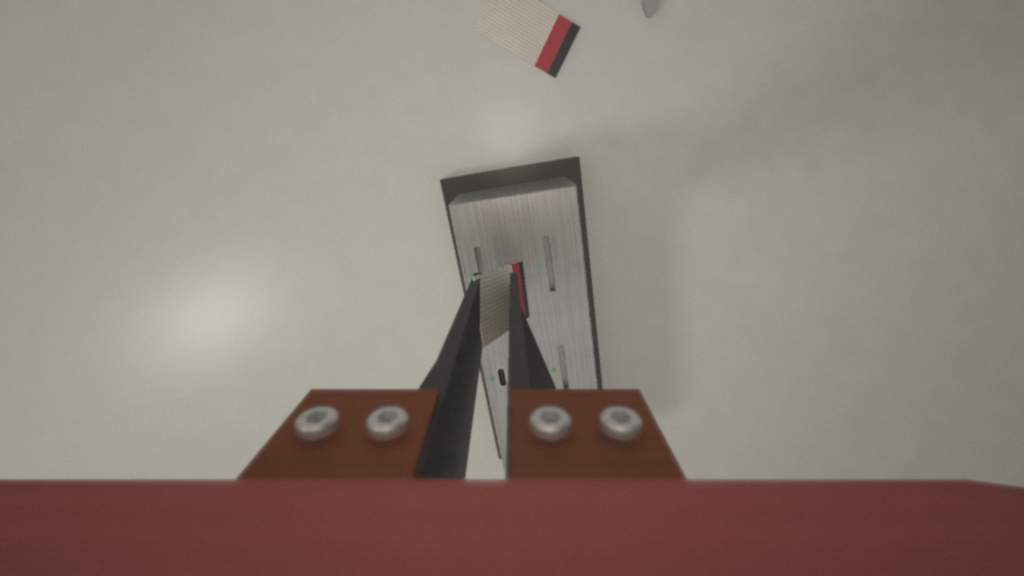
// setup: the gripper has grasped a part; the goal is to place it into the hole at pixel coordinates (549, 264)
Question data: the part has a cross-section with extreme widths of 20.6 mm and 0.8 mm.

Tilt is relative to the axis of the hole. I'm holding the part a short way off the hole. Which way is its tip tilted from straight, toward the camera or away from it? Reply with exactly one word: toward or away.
away

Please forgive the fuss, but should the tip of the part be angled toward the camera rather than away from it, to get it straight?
Yes

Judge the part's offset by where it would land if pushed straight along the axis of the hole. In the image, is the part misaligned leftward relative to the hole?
Yes

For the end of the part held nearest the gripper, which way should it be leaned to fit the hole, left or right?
right

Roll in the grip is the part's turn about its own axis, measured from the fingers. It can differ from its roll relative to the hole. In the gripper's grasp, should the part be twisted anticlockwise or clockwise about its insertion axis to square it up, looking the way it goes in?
Clockwise

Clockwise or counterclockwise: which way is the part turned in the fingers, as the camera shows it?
counterclockwise

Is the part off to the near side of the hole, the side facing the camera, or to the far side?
far
